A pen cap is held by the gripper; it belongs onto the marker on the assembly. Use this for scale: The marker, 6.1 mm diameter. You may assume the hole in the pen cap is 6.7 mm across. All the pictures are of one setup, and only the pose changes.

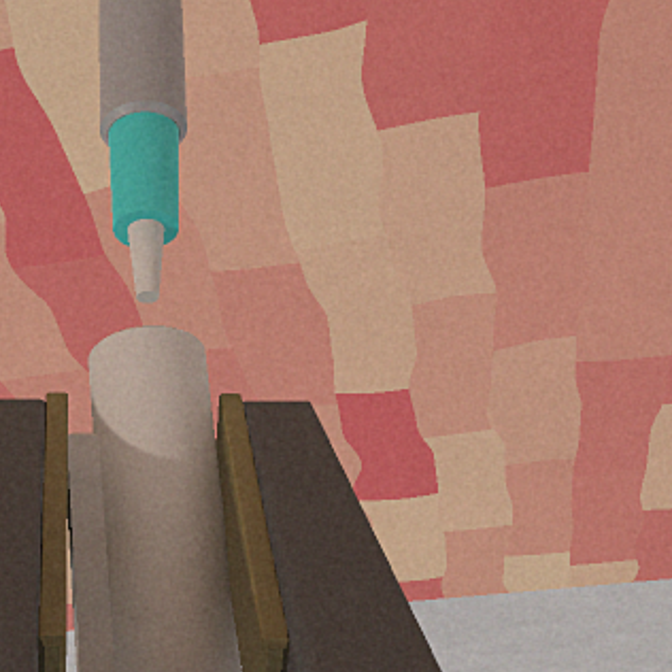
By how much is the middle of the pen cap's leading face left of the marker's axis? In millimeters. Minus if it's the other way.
0
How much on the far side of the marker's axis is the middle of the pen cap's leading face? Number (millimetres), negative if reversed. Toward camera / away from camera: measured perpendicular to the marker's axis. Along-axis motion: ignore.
2
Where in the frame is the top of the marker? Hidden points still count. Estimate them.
(147, 297)
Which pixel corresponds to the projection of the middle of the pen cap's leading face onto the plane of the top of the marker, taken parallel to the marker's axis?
(145, 313)
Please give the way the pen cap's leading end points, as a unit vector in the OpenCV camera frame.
[-0.04, -0.87, 0.49]

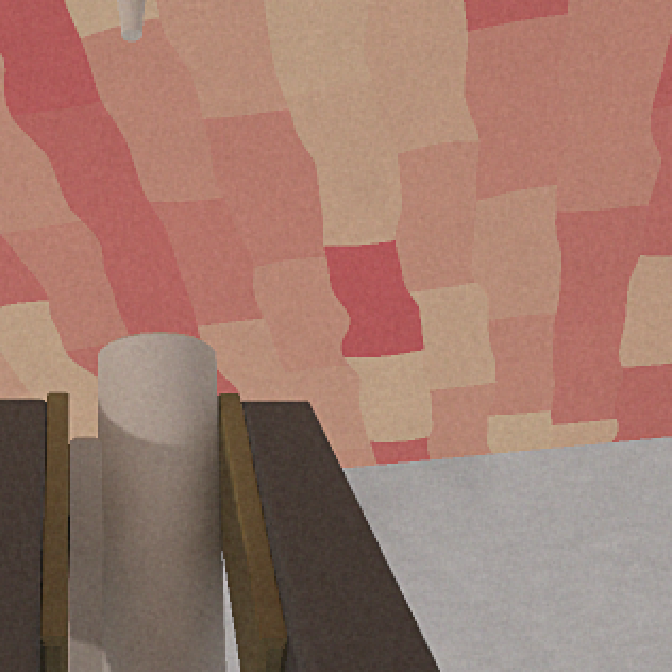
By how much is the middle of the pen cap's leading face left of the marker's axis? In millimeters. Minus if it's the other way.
-2
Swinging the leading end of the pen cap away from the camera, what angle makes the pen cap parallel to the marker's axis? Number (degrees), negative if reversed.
6
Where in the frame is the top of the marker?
(131, 34)
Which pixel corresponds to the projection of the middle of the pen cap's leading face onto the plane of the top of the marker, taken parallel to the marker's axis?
(149, 34)
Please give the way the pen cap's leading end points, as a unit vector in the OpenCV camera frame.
[0.01, -0.94, 0.34]

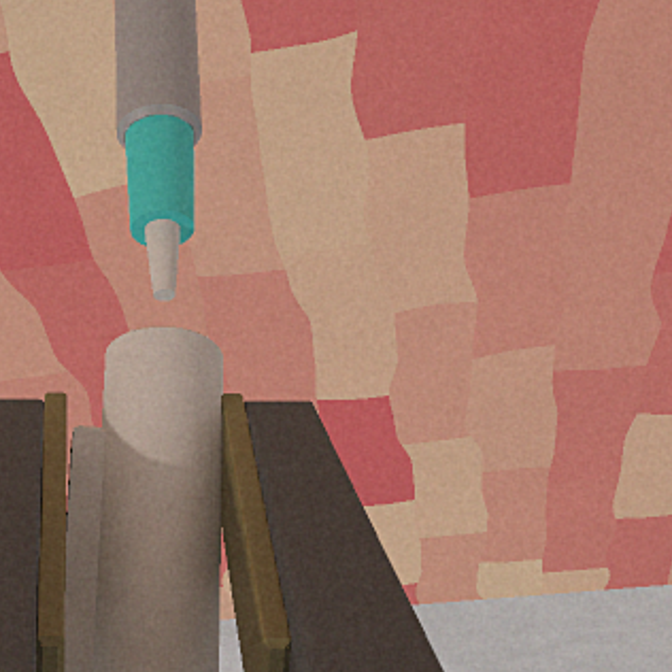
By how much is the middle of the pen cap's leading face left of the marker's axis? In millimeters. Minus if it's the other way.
0
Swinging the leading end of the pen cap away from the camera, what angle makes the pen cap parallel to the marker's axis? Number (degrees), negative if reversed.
1
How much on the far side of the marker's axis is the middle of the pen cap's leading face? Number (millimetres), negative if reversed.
0
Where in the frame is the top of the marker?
(164, 295)
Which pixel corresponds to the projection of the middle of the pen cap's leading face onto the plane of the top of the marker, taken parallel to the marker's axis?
(162, 294)
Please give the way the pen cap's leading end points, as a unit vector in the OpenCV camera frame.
[0.07, -0.88, 0.47]

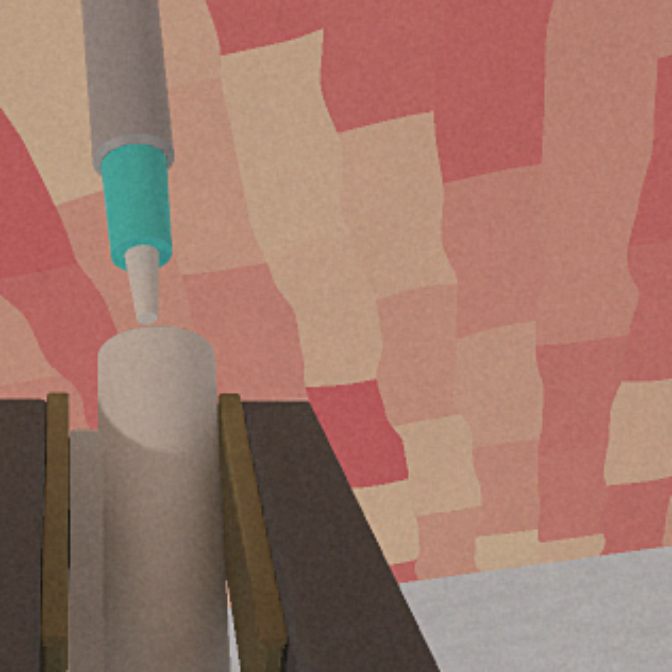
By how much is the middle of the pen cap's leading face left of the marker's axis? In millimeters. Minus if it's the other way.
0
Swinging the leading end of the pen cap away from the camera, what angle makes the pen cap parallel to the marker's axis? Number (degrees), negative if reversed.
0
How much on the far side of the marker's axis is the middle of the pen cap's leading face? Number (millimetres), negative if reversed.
-5
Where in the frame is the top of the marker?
(147, 318)
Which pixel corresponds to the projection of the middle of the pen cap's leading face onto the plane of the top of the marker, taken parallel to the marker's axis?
(149, 284)
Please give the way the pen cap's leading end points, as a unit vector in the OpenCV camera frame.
[0.01, -0.87, 0.49]

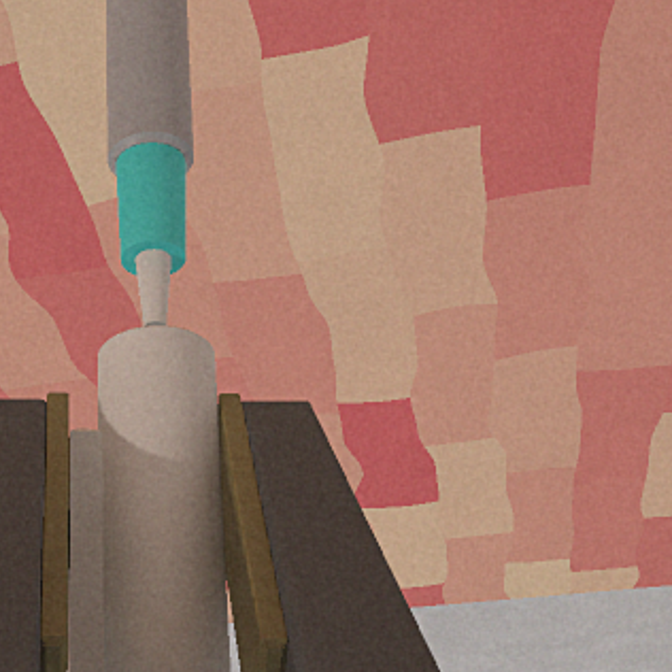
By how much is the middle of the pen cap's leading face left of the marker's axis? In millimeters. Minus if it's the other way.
0
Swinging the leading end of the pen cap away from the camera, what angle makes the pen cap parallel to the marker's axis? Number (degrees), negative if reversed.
0
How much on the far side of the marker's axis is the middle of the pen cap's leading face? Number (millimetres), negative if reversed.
0
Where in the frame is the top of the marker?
(155, 327)
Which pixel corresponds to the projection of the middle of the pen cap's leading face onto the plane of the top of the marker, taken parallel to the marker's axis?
(155, 327)
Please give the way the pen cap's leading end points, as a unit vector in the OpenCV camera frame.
[0.01, -0.87, 0.49]

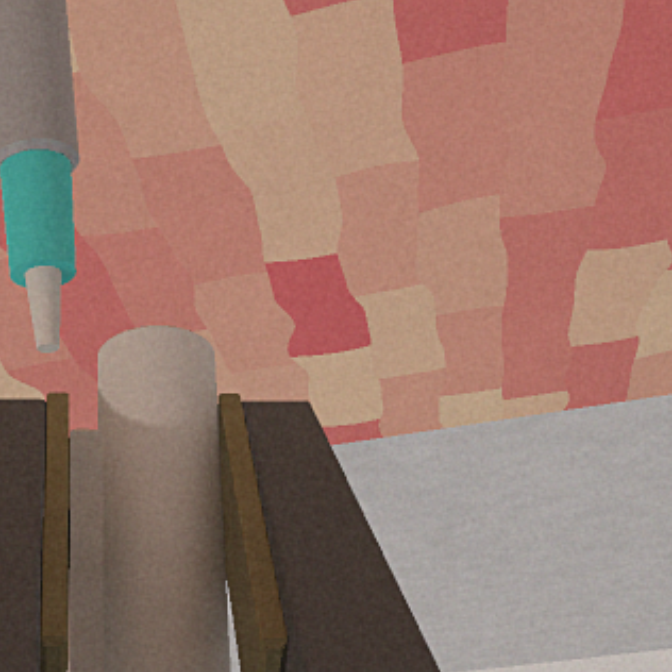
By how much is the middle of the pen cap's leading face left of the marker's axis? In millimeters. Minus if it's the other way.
-9
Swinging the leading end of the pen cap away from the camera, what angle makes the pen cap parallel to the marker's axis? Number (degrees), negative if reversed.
-8
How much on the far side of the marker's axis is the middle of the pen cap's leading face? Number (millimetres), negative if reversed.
1
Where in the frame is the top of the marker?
(48, 348)
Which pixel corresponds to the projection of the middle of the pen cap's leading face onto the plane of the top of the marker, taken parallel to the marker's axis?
(155, 345)
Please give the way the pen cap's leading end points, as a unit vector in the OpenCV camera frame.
[0.01, -0.87, 0.49]

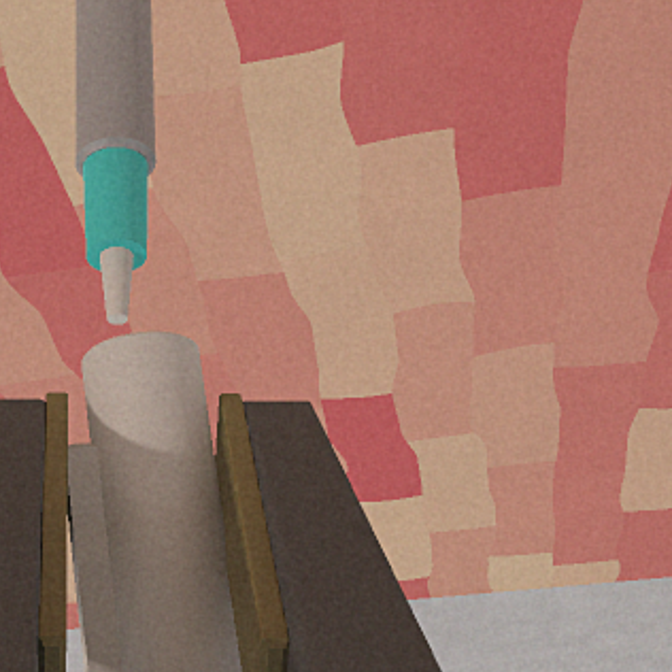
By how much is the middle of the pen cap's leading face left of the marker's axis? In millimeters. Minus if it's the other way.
-2
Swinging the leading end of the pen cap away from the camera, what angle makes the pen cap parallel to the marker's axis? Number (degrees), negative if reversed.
8
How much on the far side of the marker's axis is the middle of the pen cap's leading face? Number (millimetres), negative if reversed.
-8
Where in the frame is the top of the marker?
(117, 319)
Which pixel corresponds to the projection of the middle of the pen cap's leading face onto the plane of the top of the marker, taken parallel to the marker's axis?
(137, 268)
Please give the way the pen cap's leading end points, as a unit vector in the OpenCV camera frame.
[-0.09, -0.93, 0.36]

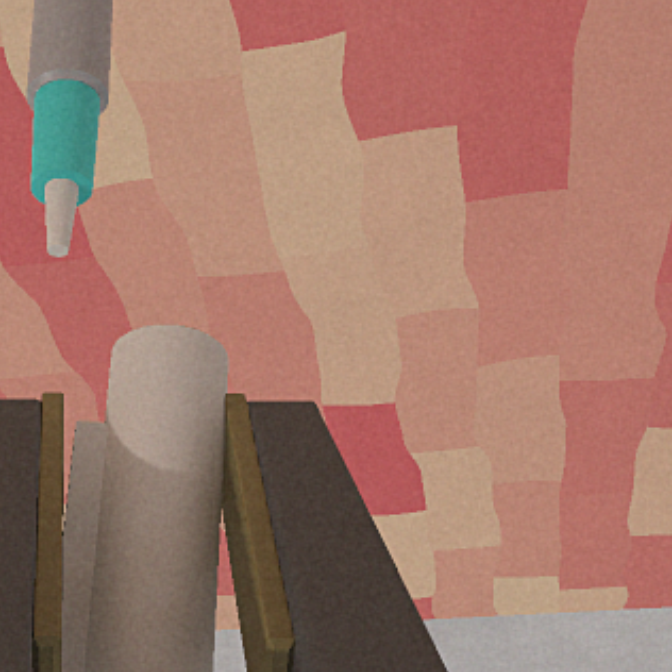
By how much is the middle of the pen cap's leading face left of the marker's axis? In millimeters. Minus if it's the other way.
-10
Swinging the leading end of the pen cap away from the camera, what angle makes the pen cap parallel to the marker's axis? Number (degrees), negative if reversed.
-1
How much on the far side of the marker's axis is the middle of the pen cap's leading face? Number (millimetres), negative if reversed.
-1
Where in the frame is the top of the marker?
(57, 250)
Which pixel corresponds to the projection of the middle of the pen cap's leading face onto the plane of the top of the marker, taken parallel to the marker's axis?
(171, 247)
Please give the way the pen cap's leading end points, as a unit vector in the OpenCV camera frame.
[0.11, -0.85, 0.52]
